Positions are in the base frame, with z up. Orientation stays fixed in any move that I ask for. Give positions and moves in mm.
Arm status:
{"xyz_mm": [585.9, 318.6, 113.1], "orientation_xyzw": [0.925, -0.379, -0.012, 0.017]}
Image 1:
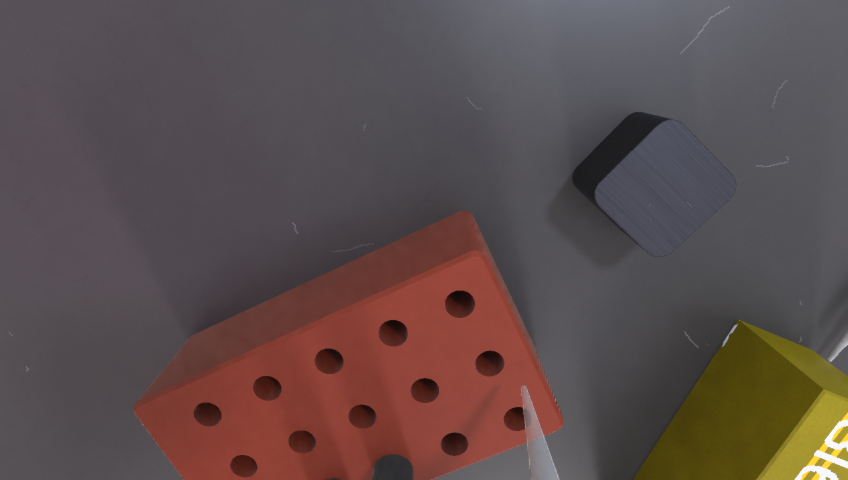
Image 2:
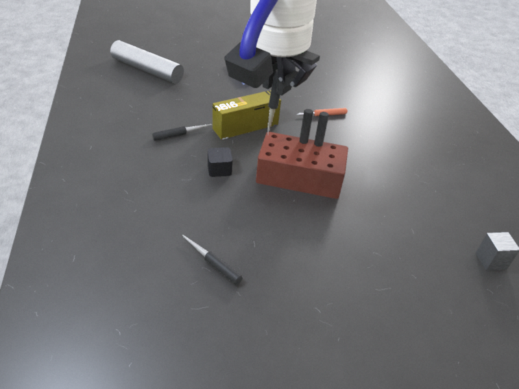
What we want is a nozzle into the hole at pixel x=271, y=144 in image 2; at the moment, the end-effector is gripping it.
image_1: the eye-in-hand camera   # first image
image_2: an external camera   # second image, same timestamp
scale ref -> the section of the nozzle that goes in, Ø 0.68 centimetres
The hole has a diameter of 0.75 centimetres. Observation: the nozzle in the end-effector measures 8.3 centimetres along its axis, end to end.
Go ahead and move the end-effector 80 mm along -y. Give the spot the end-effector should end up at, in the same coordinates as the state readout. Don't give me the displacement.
[585.9, 238.6, 113.1]
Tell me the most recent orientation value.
[0.925, -0.379, -0.012, 0.017]
